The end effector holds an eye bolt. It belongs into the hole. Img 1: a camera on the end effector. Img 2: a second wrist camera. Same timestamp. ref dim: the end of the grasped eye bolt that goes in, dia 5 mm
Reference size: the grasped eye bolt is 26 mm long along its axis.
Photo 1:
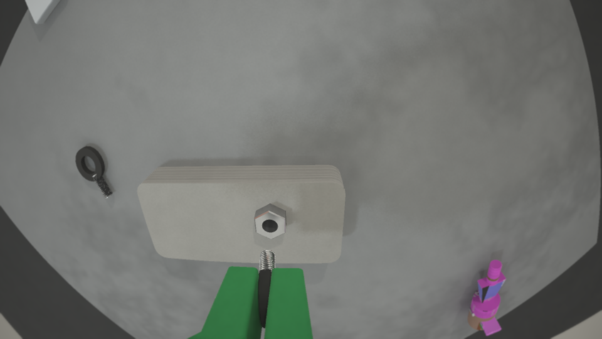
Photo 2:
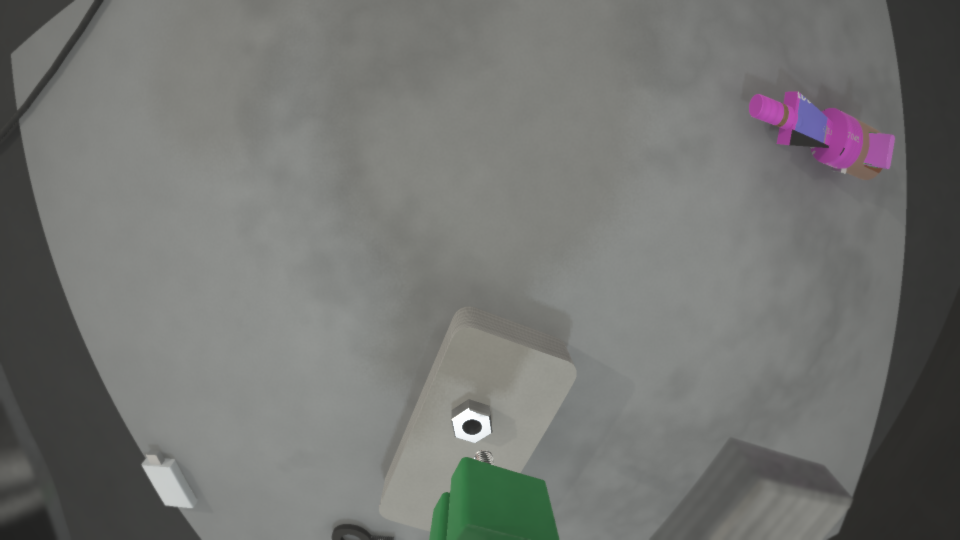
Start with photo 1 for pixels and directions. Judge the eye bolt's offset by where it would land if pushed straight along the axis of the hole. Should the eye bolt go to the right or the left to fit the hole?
It should go to the left.
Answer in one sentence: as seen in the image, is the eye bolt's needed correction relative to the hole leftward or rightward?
Its needed correction is leftward.
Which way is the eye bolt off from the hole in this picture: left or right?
right
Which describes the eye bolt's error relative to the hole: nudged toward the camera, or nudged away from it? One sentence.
It's nudged away from the camera.
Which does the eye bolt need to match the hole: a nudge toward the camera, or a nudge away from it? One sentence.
It needs a nudge toward the camera.
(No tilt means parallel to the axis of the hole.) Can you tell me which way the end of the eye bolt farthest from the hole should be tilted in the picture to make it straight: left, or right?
Left
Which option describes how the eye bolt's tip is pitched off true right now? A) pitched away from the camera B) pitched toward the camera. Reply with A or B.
B
